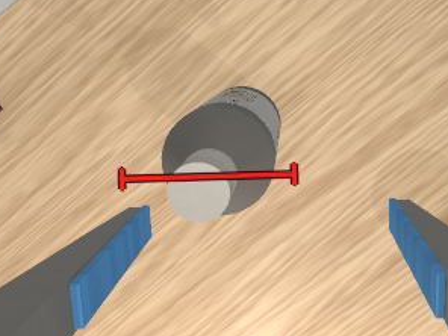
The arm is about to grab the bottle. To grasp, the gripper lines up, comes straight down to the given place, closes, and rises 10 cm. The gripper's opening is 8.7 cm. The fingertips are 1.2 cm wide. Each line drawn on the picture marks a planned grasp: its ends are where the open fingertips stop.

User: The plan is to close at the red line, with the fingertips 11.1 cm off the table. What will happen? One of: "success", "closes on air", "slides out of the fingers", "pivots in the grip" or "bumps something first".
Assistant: success
